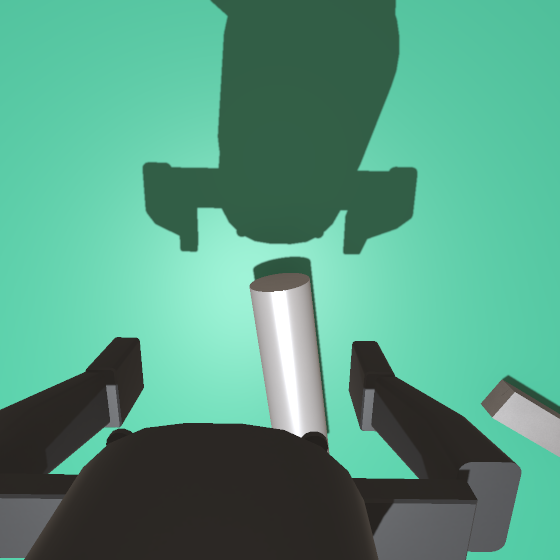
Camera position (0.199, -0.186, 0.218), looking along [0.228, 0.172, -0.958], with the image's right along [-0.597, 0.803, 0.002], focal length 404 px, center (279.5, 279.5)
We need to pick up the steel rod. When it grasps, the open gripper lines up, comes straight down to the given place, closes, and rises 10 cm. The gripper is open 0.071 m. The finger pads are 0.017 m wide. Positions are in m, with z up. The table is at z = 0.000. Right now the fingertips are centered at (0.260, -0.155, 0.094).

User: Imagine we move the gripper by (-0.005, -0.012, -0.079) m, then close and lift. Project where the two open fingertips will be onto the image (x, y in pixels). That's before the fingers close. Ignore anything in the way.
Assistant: (177, 270) and (314, 273)

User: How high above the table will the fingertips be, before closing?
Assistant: 0.015 m

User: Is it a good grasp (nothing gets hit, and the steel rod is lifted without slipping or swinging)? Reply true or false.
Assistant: false
